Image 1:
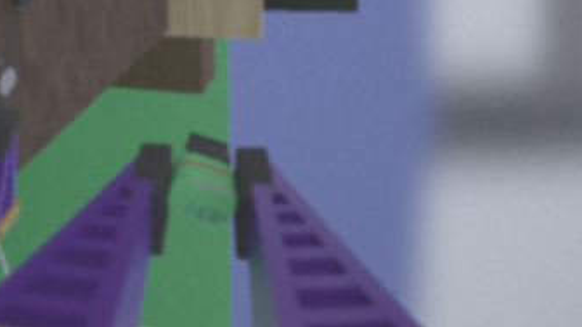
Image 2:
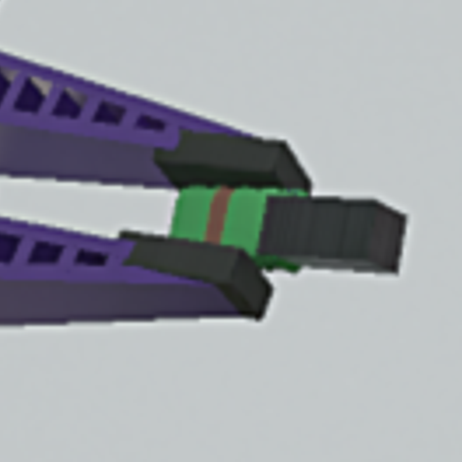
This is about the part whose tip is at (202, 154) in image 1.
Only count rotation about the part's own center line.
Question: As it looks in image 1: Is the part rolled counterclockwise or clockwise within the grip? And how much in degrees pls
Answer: Clockwise, 16°
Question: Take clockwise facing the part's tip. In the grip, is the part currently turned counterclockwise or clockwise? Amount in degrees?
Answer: Counterclockwise, 16°
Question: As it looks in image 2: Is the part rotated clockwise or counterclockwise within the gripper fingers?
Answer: Counterclockwise
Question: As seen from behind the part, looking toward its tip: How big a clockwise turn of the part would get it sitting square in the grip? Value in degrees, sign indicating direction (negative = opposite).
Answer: -16
